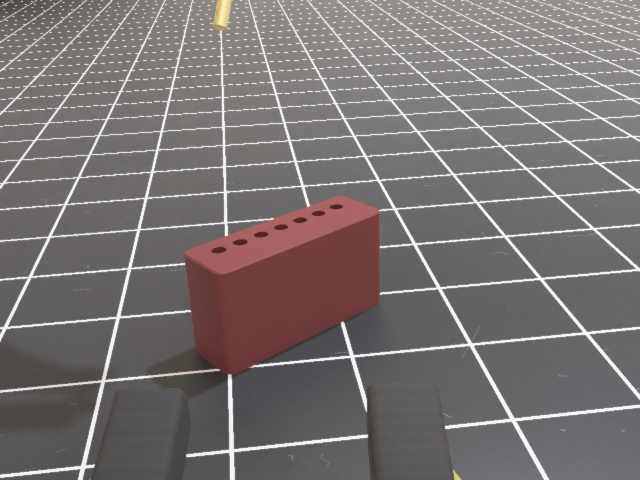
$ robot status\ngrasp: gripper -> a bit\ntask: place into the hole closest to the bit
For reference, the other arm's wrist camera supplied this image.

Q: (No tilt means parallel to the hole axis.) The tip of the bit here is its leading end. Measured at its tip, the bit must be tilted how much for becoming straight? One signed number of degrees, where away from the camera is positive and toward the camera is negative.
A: +27°

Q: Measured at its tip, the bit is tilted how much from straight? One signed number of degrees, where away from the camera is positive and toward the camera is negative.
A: -27°

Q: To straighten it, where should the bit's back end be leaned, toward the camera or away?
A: It should be leaned toward the camera.

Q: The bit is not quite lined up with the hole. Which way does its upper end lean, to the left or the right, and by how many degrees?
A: To the right, 15°

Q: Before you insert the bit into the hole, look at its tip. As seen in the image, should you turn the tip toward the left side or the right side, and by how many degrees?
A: The right side, 15 degrees
